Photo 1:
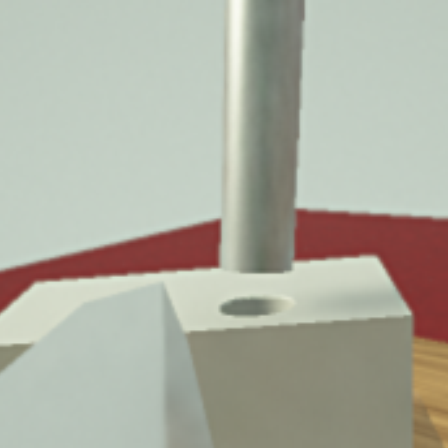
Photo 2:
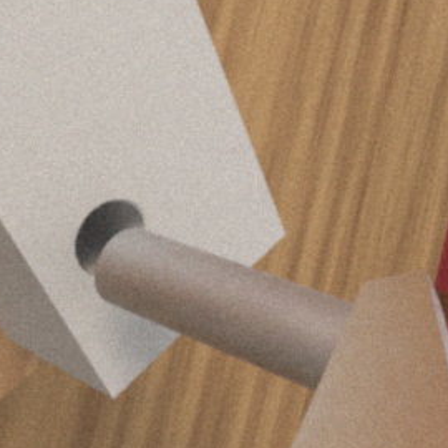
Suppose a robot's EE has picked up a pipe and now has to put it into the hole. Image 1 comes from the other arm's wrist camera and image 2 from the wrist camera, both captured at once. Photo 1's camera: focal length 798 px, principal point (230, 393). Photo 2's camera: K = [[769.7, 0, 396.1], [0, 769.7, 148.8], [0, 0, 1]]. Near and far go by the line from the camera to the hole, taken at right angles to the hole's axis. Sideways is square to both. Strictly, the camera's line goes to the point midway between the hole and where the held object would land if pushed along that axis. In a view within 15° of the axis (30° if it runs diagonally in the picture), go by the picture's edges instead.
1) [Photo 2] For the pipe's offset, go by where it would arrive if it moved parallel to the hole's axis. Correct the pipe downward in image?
No
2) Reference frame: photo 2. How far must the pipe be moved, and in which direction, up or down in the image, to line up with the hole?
3 mm up
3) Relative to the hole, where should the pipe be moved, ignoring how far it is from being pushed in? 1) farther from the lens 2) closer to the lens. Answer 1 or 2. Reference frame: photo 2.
1
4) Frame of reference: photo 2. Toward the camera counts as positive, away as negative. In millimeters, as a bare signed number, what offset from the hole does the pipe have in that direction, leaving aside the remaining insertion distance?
1
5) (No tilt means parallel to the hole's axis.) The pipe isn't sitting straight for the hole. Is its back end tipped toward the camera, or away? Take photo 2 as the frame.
Away
